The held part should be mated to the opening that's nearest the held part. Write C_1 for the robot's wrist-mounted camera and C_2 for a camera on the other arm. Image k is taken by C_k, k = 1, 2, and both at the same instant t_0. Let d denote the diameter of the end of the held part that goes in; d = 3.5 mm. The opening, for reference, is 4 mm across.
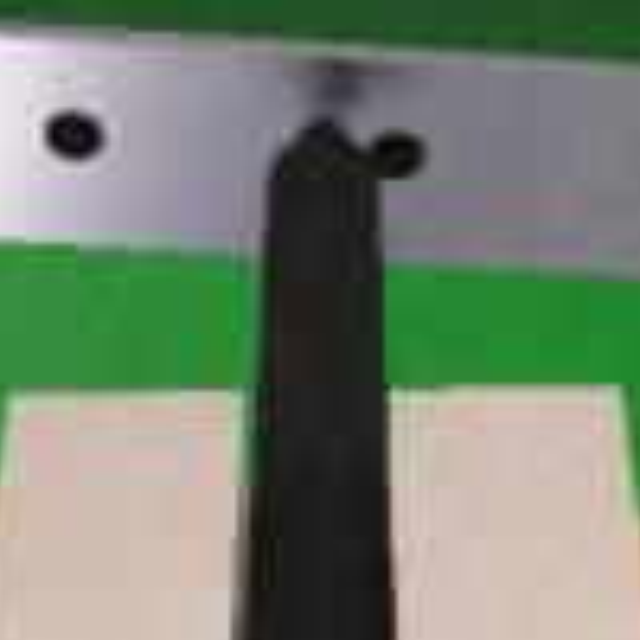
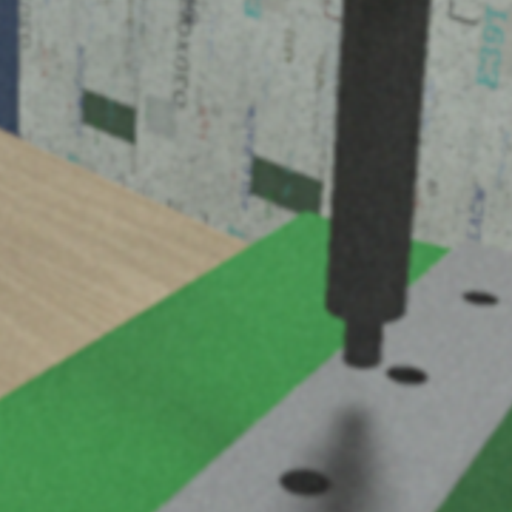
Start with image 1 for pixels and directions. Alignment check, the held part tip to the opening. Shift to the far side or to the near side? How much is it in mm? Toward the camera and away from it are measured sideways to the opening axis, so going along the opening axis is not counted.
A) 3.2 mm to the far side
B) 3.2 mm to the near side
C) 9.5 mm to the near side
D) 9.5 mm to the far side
A
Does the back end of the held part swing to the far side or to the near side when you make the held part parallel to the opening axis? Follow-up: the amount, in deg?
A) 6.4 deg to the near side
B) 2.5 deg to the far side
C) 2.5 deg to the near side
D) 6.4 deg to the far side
B
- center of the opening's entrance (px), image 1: x=395, y=156
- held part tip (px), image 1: x=323, y=140
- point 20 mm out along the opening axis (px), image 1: x=403, y=346
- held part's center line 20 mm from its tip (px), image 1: x=322, y=323
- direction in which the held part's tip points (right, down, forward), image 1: [-0.02, -0.62, 0.79]
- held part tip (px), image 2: x=361, y=361
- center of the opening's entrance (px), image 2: x=407, y=375
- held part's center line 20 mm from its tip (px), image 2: x=376, y=142
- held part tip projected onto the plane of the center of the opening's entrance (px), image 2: x=358, y=388
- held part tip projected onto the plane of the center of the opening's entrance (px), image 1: x=324, y=117
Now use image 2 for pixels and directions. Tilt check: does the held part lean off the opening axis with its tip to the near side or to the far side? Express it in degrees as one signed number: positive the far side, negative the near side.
-0.5
